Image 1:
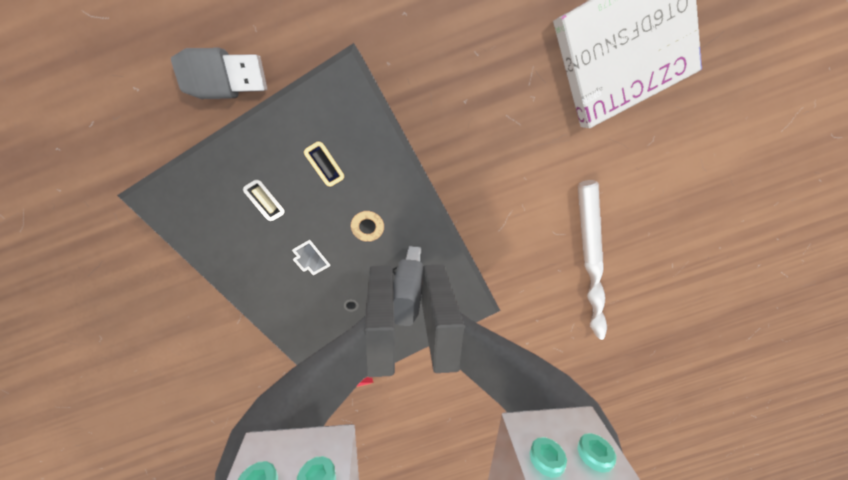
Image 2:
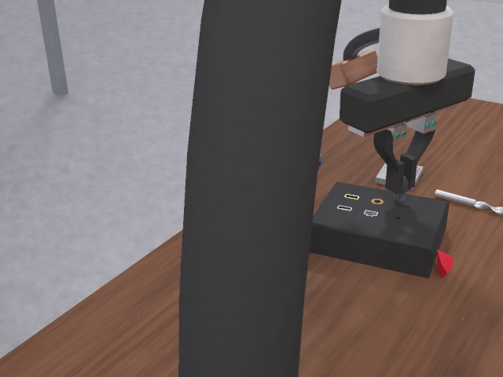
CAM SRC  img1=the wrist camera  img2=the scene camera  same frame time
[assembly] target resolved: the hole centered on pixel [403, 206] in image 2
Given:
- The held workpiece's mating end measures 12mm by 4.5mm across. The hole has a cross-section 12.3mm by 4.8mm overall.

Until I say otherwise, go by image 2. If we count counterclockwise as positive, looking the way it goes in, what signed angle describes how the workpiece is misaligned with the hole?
-30.8°
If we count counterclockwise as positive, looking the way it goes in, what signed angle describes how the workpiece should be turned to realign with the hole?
30.8°
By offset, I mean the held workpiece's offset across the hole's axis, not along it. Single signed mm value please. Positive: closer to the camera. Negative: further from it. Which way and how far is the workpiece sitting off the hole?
-10.2
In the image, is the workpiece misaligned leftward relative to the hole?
Yes
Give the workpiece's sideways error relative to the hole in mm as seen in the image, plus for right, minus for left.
-5.3 mm
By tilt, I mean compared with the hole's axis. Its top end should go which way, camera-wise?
Away from the camera.
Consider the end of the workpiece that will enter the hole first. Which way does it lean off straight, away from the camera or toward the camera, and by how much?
Away from the camera, 12.9°
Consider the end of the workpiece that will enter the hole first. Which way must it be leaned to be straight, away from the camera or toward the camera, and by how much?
Toward the camera, 12.9°
